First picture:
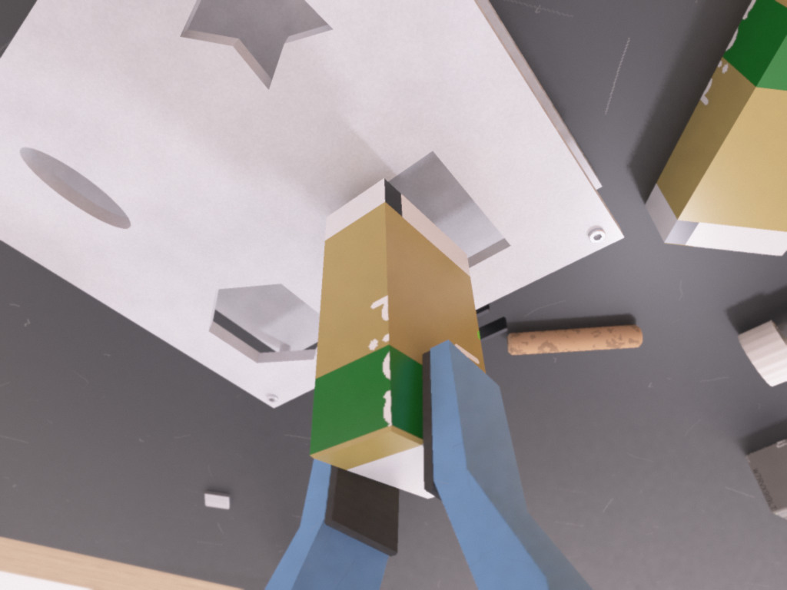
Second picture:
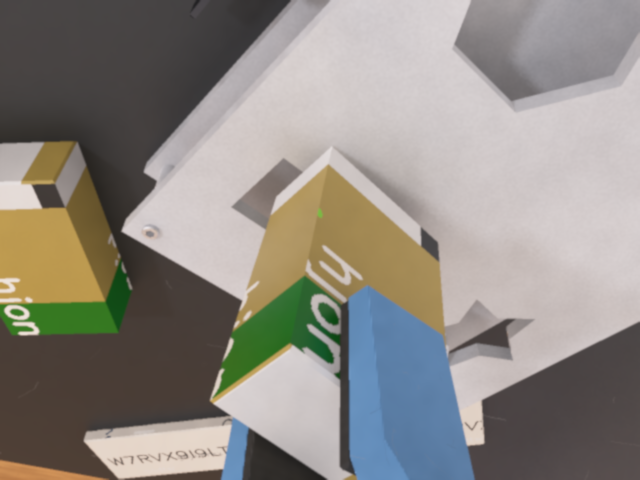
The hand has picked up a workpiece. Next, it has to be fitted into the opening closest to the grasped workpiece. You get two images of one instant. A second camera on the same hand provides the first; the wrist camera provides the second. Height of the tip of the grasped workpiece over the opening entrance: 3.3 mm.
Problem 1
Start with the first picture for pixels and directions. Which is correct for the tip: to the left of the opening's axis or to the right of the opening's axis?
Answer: Left
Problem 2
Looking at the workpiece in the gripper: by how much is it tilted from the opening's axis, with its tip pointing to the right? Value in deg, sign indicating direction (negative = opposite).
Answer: -4.6
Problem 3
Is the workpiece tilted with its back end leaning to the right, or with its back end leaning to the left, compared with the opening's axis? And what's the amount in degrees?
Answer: Right, 4.6°
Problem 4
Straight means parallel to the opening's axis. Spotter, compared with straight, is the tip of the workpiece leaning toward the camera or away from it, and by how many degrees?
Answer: Toward the camera, 8.3°
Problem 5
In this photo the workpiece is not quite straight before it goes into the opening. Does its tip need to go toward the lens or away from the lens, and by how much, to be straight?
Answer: Away from the lens, 8.3°
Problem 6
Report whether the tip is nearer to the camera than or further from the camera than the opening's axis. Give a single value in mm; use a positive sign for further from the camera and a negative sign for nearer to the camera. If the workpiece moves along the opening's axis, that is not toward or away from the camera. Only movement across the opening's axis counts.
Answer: 2.6
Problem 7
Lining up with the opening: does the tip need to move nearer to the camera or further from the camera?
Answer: Nearer
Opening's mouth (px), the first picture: [443, 220]
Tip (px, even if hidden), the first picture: [399, 234]
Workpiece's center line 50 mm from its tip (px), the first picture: [408, 402]
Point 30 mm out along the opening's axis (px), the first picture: [444, 297]
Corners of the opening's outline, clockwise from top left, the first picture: [370, 194], [432, 150], [511, 245], [451, 277]
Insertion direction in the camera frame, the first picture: [0.05, -0.70, 0.72]
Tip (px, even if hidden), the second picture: [358, 218]
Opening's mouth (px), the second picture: [313, 222]
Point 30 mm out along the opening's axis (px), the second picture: [310, 312]
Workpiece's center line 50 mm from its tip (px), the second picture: [341, 369]
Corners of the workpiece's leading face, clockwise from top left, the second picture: [280, 195], [332, 148], [434, 240], [380, 279]
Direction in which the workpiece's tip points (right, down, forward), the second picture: [0.11, -0.57, 0.81]
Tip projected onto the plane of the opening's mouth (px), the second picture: [357, 209]
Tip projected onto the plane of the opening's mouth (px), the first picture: [400, 227]
